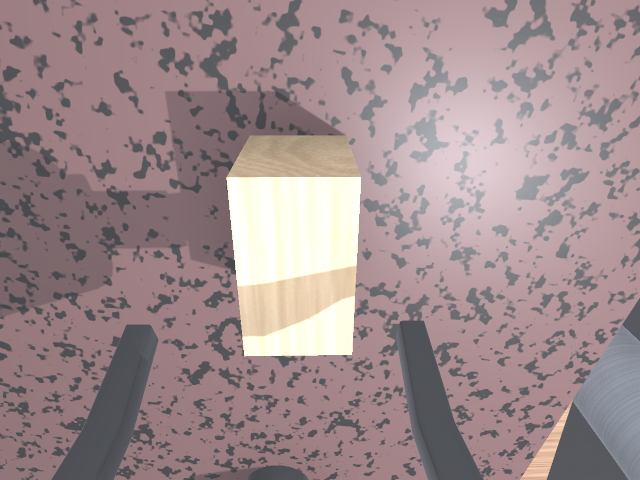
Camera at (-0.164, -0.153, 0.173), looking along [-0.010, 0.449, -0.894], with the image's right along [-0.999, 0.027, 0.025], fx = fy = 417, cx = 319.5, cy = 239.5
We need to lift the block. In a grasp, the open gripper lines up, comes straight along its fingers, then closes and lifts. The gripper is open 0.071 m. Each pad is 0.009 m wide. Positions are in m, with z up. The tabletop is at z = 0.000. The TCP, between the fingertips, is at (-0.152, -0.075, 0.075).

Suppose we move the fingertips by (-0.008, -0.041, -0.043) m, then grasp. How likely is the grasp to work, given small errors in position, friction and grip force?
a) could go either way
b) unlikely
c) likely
c

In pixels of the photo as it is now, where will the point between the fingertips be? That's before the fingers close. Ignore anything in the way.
(301, 152)

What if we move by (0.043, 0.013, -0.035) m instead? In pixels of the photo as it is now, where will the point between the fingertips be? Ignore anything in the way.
(171, 304)

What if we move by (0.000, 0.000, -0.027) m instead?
(282, 281)

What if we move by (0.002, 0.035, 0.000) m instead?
(280, 415)
